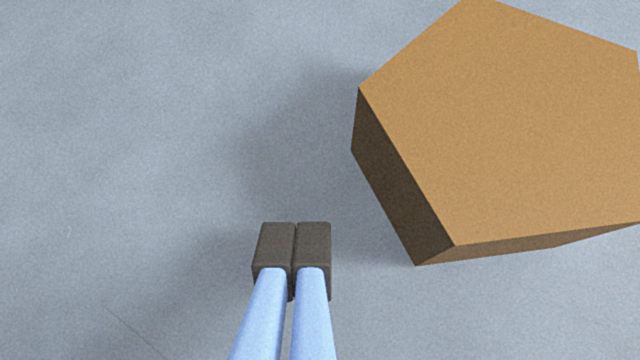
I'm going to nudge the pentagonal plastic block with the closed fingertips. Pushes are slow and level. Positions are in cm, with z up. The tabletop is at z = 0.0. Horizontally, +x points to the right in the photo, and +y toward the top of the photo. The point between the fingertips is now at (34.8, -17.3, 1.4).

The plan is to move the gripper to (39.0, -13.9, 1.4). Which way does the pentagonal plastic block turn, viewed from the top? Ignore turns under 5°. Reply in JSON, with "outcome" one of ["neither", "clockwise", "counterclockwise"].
{"outcome": "clockwise"}
